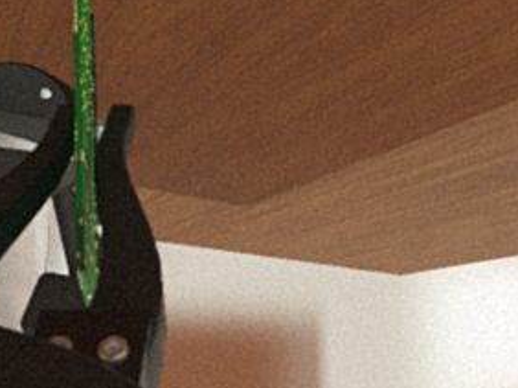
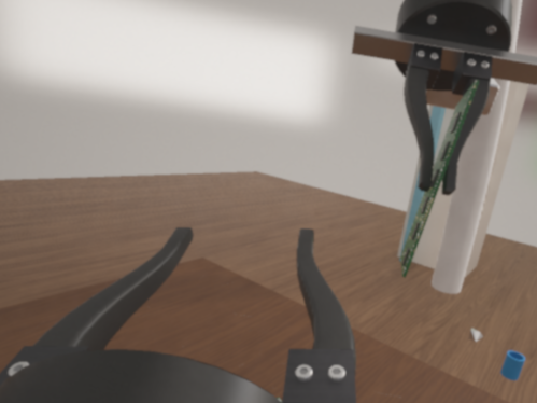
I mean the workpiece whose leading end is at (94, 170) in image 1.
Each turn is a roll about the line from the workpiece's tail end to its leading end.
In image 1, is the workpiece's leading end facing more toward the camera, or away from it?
away

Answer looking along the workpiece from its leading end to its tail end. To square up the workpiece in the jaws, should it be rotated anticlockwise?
yes
